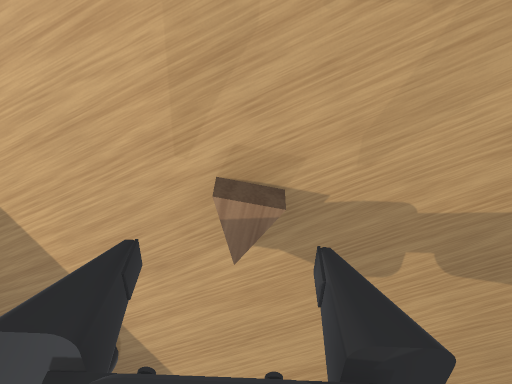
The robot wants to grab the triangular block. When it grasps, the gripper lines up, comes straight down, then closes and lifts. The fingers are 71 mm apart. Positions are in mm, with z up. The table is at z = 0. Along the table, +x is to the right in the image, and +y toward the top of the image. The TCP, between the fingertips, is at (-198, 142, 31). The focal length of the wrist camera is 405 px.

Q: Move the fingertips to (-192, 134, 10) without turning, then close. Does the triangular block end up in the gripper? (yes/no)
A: yes

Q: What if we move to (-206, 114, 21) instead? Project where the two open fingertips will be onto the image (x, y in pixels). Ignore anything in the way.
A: (138, 281) and (291, 287)

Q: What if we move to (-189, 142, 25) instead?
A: (165, 242) and (335, 249)
